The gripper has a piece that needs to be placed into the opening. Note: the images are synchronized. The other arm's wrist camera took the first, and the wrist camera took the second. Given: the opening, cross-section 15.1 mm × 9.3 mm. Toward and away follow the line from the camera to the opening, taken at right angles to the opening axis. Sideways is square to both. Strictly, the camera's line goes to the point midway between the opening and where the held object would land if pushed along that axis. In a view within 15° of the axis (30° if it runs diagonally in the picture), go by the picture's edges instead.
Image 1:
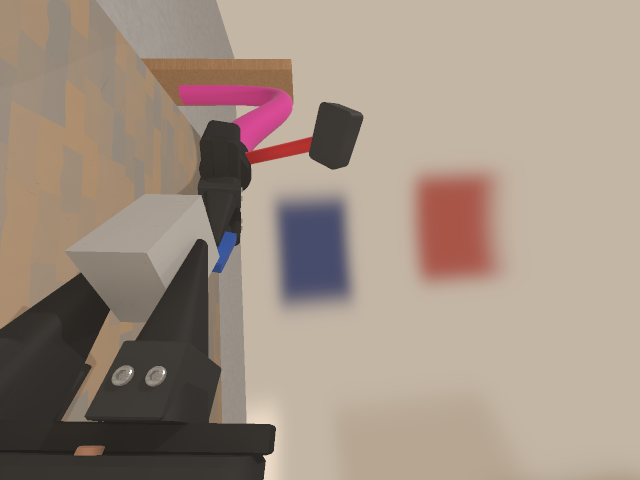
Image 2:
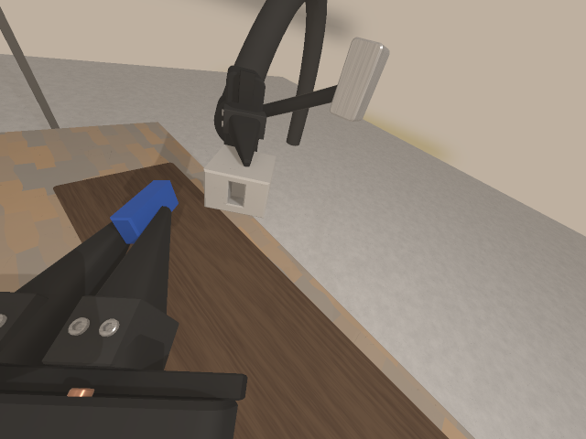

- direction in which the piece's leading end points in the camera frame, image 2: [0.02, -0.60, 0.80]
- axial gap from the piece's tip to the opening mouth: 8 mm
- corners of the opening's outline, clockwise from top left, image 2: [228, 181], [244, 185], [242, 206], [227, 203]
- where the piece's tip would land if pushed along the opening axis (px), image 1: [203, 276]
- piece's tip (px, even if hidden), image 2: [167, 191]
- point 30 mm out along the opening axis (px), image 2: [221, 227]
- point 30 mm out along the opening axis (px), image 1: [211, 200]
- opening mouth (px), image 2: [235, 194]
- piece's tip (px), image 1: [208, 267]
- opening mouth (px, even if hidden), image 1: [188, 227]
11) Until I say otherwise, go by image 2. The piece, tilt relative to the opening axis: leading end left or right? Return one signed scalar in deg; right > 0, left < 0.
0
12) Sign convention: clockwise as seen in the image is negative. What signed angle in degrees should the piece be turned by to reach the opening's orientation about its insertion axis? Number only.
-13
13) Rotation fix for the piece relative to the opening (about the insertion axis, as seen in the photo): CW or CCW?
CW
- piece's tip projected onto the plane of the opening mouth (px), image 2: [174, 184]
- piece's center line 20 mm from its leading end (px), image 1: [220, 247]
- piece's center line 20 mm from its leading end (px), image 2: [146, 212]
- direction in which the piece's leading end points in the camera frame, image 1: [0.00, 0.59, -0.81]
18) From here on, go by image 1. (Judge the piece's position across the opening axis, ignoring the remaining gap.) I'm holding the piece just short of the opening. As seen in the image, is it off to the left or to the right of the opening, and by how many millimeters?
To the right, 20 mm
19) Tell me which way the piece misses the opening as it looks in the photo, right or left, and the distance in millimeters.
Right, 20 millimeters
